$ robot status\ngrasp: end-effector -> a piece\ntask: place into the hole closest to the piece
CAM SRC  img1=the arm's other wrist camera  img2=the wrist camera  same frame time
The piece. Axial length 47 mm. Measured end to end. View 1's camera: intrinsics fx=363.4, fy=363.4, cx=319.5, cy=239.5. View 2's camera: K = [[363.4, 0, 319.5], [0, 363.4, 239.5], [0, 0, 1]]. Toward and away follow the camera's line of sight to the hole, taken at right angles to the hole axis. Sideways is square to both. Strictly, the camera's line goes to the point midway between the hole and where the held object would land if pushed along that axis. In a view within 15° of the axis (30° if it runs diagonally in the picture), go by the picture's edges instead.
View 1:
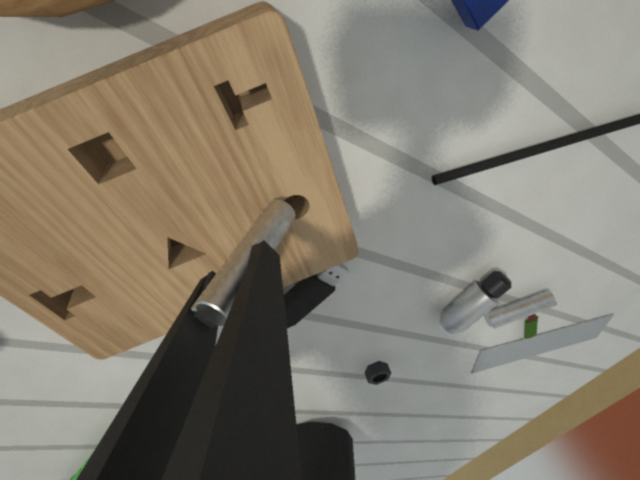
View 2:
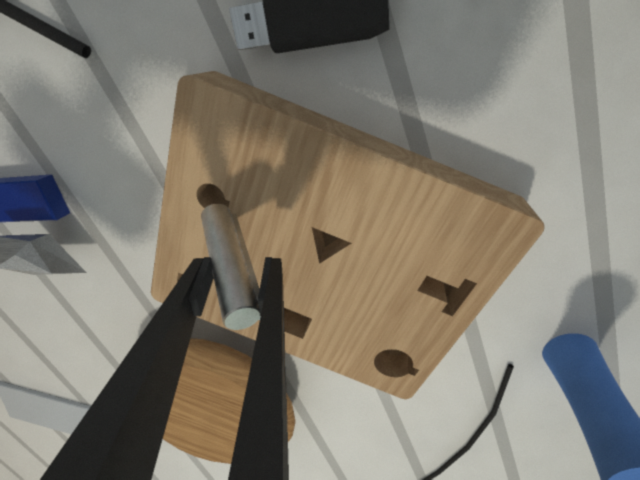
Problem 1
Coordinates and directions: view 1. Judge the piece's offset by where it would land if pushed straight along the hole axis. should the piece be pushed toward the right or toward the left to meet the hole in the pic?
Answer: toward the right
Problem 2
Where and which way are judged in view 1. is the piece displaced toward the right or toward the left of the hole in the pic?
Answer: toward the left
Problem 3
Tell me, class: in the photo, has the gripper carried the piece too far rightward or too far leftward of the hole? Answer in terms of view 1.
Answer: It has carried it too far leftward.
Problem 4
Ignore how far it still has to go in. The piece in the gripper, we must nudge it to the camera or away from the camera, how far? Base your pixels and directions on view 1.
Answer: Away from the camera, 3.1 mm.
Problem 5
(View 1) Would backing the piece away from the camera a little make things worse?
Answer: No
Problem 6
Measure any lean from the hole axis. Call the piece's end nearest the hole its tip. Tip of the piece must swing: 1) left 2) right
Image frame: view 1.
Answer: 1
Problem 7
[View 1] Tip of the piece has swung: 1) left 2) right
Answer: 2
